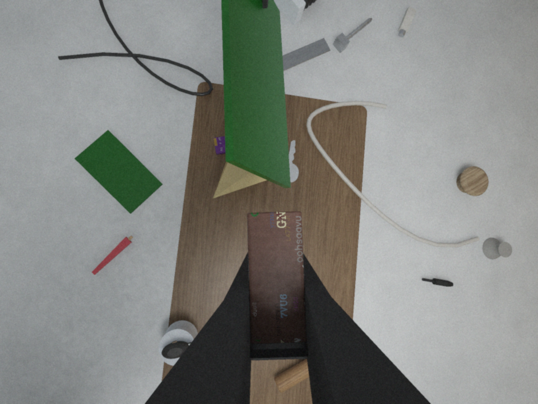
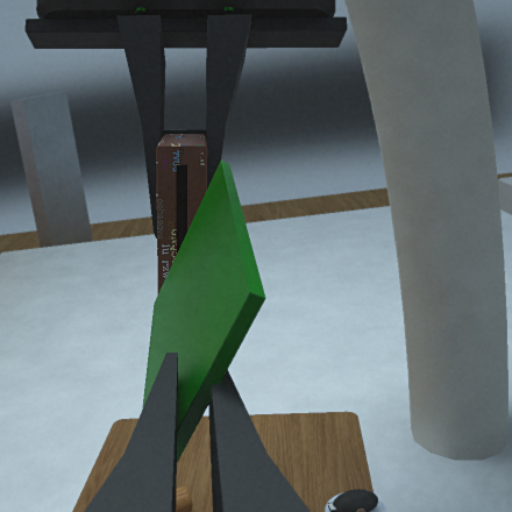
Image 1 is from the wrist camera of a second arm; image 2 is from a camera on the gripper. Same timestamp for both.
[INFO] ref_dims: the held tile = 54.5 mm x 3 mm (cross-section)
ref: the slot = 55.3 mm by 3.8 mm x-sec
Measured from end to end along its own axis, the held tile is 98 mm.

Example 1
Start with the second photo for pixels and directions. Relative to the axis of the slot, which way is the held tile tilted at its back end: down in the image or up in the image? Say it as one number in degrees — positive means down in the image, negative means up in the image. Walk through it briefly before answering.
Leading end at [190, 236]
50 mm back along its center line: [191, 303]
If it were straight, that would be at [187, 286]
The difference has a component of 17.2 px down in the image
At about 3.71 px/mm, that's 17.2 / 3.71 = 4.6 mm
Its back end leans asin(4.6 / 50) = 5° that way, so its leading end points up in the image
Answer: 5
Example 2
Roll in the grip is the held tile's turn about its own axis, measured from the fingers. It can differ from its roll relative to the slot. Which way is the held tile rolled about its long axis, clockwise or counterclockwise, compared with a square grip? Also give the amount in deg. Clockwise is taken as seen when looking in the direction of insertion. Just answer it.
Clockwise, 24°
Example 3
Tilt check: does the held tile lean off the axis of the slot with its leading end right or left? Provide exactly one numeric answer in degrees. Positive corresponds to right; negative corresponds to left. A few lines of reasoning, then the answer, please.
Leading end at [190, 236]
50 mm back along its center line: [191, 303]
If it were straight, that would be at [187, 286]
The difference has a component of 3.7 px right
At about 3.94 px/mm, that's 3.7 / 3.94 = 0.9 mm
Its back end leans asin(0.9 / 50) = 1° that way, so its leading end points left
Answer: -1
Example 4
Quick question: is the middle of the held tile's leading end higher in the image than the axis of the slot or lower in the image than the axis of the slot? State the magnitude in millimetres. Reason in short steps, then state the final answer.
Leading end at [190, 236], slot at [181, 243]
Gap along the axis ≈ 15.2 mm
Pushed straight in, it lands at [190, 225]
Its miss has a component of 17.6 px up in the image
Scale that way ≈ 2.73 px/mm
Offset = 17.6 / 2.73 = 6.4 mm
Answer: Higher, 6.4 mm
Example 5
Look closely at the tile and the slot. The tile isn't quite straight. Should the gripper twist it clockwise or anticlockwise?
anticlockwise
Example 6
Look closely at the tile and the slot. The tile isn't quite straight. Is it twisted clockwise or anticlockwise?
clockwise
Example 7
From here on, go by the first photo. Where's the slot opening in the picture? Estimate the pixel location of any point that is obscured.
[273, 214]
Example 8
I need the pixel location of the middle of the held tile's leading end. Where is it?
[264, 177]
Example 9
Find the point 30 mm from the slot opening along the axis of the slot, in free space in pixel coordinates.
[271, 145]
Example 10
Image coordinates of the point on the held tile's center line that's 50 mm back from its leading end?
[259, 66]
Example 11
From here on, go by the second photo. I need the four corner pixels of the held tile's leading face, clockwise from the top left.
[220, 160], [229, 163], [162, 306], [154, 303]
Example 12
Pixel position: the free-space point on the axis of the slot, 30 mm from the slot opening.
[179, 268]
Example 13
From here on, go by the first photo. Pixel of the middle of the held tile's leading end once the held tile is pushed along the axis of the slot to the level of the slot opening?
[265, 214]
